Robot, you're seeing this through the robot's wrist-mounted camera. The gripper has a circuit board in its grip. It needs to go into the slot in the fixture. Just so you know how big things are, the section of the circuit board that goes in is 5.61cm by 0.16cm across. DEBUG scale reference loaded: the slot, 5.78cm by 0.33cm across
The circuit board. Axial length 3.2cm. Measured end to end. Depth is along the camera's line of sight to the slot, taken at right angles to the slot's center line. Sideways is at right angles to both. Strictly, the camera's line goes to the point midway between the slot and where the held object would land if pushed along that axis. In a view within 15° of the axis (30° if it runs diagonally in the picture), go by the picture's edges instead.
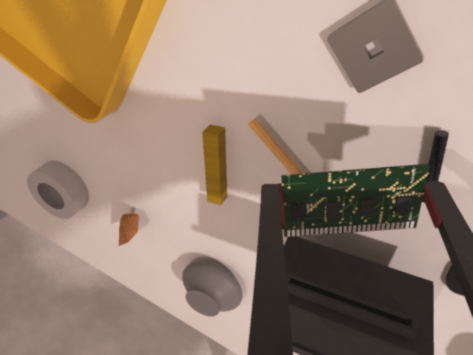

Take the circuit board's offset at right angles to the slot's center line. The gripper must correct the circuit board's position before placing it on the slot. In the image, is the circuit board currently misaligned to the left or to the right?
To the left

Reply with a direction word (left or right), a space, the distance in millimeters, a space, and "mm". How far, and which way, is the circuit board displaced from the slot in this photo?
left 9.6 mm

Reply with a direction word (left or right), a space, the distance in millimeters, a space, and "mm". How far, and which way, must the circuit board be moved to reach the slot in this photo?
right 9.6 mm

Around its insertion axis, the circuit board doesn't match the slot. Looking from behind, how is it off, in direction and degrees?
Counter-clockwise by 22°

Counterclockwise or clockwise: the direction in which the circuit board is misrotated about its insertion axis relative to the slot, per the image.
counterclockwise

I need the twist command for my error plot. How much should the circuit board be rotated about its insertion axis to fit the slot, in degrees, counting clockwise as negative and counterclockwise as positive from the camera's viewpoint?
-22°

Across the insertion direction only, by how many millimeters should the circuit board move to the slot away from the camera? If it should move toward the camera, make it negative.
-3.6 mm

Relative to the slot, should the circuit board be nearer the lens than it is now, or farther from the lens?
Nearer

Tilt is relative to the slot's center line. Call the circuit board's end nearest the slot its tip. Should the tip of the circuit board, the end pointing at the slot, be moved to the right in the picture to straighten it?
No

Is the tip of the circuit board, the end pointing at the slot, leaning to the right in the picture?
Yes
